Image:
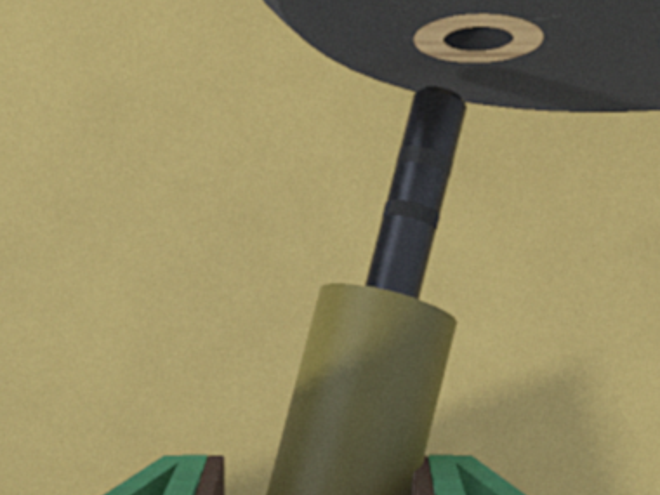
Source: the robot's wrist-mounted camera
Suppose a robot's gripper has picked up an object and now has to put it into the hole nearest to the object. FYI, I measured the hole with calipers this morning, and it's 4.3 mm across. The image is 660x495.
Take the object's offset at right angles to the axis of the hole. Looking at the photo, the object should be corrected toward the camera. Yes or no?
Yes
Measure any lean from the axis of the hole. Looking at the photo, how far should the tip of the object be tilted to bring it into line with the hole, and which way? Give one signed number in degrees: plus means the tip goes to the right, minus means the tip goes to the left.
-14°
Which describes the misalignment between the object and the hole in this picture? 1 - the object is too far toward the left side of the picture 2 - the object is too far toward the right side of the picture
1
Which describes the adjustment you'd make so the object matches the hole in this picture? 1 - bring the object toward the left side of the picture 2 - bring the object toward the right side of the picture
2
